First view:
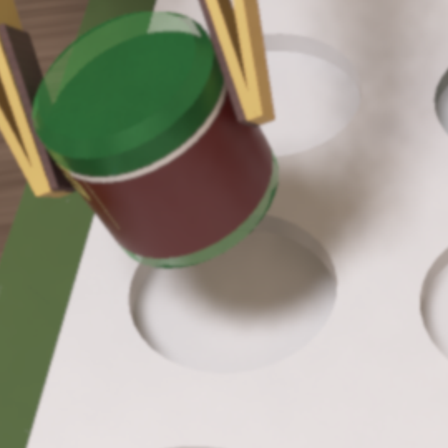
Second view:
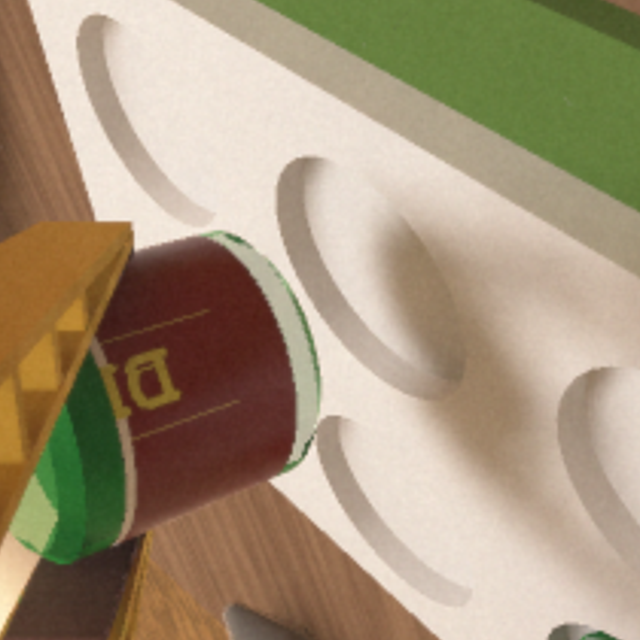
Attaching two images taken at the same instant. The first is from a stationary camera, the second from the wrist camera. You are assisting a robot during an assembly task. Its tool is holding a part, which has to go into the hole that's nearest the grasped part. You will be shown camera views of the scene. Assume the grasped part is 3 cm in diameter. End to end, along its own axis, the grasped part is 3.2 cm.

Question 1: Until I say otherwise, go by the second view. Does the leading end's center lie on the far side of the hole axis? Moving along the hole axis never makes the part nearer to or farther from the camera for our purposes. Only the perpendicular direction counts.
No
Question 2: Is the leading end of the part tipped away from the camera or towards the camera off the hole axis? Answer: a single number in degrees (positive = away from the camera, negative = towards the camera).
+10
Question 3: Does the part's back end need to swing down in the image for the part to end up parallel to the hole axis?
Yes
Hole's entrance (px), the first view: (232, 288)
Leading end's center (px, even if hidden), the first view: (199, 202)
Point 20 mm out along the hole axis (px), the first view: (221, 211)
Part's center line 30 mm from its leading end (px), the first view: (120, 80)
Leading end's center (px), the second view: (256, 348)
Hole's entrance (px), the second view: (365, 281)
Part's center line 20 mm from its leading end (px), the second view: (103, 399)
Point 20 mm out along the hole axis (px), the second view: (244, 363)
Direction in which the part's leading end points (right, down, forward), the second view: [0.77, -0.23, 0.60]
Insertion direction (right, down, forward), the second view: [0.73, -0.49, 0.47]
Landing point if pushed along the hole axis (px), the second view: (375, 268)
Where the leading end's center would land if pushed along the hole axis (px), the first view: (212, 276)
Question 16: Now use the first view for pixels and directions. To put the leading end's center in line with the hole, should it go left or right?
Right
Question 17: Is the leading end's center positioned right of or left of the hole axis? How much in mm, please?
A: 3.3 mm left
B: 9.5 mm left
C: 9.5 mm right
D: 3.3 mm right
A
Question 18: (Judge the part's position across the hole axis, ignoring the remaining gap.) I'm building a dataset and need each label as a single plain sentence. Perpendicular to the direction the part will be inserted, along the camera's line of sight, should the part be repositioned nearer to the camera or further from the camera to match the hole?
It should be repositioned nearer to the camera.
